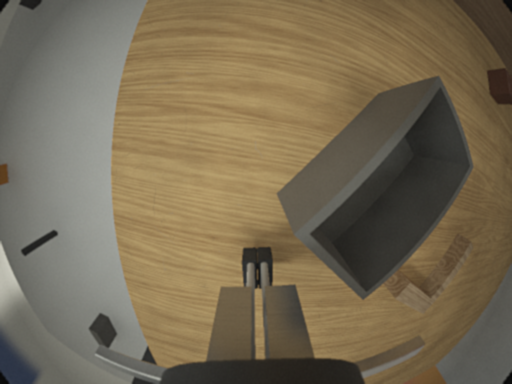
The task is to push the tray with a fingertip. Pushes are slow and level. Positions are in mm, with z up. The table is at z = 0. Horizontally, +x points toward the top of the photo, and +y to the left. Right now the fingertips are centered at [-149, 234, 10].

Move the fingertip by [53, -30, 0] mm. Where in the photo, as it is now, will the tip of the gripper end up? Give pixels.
[311, 180]

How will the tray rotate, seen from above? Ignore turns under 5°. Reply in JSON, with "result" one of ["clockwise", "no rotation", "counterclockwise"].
{"result": "clockwise"}

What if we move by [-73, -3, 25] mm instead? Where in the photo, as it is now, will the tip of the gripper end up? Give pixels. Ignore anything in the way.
[262, 351]
